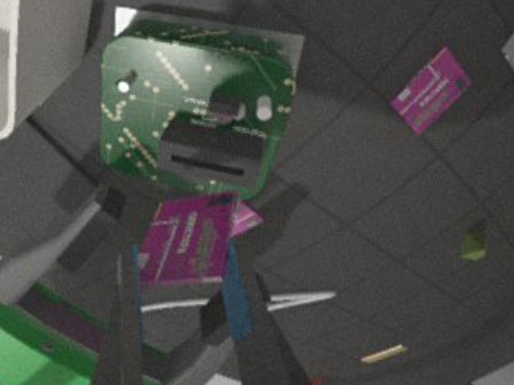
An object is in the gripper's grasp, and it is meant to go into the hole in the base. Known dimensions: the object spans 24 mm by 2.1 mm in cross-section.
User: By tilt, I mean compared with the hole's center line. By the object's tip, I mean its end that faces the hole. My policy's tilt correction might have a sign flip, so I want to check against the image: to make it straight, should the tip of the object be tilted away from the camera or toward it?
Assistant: The tip should be tilted toward the camera.
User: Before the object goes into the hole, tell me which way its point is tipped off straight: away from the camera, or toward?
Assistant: Away
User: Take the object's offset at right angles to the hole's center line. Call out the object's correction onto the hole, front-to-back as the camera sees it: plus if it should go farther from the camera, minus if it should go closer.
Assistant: -2 mm
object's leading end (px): [198, 198]
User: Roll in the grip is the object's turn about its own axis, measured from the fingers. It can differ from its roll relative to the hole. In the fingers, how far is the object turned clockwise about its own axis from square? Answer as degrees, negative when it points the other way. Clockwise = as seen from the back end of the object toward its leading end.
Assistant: -26
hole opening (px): [207, 165]
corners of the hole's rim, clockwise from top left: [171, 154], [245, 169], [243, 176], [170, 161]
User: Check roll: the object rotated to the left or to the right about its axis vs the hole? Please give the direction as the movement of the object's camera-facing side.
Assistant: left
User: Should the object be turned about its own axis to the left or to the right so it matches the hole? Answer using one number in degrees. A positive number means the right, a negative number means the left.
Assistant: 29
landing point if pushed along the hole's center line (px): [206, 170]
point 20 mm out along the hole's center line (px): [195, 207]
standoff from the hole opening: 14 mm
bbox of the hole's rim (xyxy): [170, 154, 245, 176]
